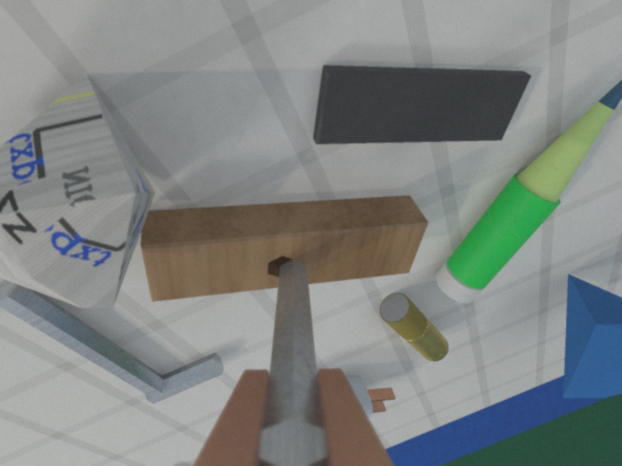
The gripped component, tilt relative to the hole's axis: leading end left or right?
Right
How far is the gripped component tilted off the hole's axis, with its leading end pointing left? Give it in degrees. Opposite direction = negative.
-6
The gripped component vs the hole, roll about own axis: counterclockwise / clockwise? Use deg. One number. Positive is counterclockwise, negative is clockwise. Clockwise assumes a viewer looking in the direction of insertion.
2
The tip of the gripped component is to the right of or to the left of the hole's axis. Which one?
Right
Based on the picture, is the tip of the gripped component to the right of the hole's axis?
Yes
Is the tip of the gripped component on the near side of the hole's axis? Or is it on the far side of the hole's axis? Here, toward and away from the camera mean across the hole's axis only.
Far side
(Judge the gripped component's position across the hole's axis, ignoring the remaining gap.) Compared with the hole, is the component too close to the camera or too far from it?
Too far
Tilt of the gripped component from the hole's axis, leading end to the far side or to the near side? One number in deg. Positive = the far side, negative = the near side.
30
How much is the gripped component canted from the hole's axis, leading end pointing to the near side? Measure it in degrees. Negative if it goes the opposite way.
-30
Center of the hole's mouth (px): [281, 267]
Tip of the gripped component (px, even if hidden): [293, 272]
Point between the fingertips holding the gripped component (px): [293, 387]
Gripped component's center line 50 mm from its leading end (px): [293, 355]
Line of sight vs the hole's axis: 48°
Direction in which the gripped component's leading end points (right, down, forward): [-0.04, -0.24, 0.97]
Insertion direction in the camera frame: [-0.24, -0.66, 0.71]
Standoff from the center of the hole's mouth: 0.21 cm
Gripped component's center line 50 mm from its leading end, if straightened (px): [340, 430]
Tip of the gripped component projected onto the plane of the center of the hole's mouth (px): [292, 268]
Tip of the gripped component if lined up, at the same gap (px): [282, 271]
